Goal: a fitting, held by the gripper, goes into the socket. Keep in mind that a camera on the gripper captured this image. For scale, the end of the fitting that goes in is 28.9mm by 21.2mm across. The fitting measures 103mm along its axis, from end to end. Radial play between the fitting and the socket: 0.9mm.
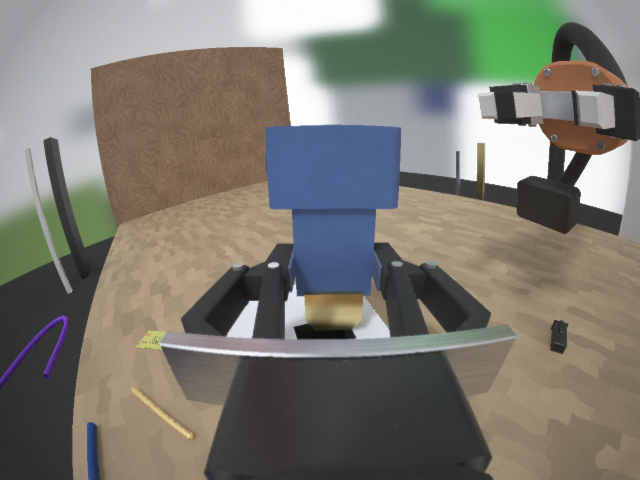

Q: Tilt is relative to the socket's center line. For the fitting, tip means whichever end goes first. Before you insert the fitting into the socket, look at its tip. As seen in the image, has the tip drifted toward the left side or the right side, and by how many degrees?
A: The left side, 5 degrees
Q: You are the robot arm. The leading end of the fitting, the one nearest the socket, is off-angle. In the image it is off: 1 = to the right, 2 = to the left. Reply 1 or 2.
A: 2
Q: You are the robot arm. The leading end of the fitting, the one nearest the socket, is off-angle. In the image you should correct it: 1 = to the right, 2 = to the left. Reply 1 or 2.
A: 1
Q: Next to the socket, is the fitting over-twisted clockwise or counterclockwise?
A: clockwise
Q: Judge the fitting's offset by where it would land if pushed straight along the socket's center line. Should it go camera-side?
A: Yes.
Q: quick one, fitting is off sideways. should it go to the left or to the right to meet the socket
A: to the left
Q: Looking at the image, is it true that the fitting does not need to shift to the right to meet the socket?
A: Yes
